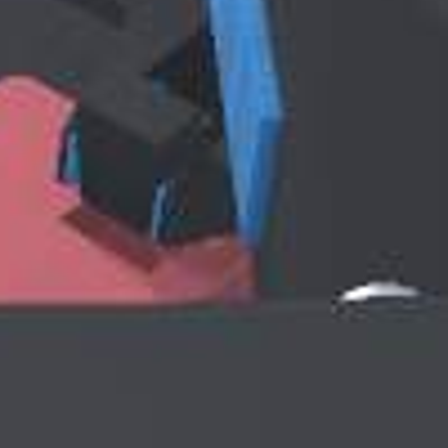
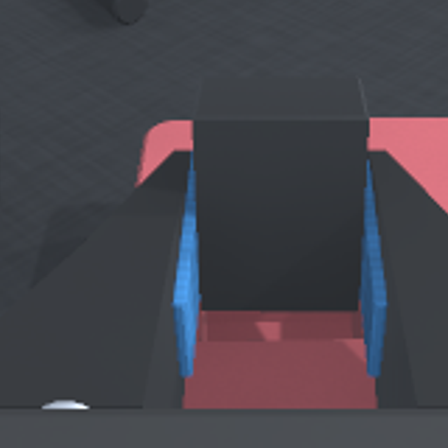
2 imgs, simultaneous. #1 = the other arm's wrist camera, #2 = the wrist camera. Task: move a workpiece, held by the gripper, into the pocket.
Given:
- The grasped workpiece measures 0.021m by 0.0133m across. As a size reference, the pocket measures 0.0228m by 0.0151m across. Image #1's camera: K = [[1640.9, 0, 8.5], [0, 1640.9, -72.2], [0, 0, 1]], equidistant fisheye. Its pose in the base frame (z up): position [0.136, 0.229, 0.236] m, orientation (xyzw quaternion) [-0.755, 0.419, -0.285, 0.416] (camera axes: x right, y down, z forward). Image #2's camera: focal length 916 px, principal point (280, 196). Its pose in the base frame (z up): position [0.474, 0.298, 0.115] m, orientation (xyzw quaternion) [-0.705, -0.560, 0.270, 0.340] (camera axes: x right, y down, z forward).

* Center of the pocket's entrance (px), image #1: (127, 227)
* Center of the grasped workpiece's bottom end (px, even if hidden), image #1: (138, 204)
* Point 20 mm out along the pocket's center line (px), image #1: (139, 151)
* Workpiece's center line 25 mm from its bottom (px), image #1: (139, 115)
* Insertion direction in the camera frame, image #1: [-0.08, 0.87, 0.49]
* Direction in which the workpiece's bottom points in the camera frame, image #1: [0.04, 0.80, 0.60]
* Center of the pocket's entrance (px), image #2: (280, 298)
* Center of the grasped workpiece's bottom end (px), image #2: (279, 285)
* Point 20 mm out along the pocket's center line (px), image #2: (280, 189)
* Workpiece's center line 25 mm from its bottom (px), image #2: (280, 119)
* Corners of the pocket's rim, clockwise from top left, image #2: (203, 263), (354, 261), (364, 335), (198, 338)
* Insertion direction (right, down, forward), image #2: [0.00, 0.78, 0.62]
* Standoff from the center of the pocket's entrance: 5 mm
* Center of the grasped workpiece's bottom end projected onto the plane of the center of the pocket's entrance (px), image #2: (279, 310)
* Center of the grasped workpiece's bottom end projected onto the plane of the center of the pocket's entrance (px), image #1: (135, 223)
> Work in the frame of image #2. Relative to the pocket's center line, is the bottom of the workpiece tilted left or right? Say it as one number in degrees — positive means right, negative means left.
0
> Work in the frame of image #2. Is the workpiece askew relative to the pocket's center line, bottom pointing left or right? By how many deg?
0 degrees
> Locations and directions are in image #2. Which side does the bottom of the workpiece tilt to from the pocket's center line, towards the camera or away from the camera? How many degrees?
Towards, 10 degrees
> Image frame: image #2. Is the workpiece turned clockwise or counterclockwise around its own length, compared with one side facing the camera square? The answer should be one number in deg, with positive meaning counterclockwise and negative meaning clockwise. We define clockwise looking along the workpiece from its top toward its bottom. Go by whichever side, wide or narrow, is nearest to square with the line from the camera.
0
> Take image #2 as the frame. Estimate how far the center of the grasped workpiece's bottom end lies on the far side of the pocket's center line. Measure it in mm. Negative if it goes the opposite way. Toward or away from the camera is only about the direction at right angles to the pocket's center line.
-2
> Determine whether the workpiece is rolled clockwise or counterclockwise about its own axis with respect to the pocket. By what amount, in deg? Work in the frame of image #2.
Clockwise, 1 degree
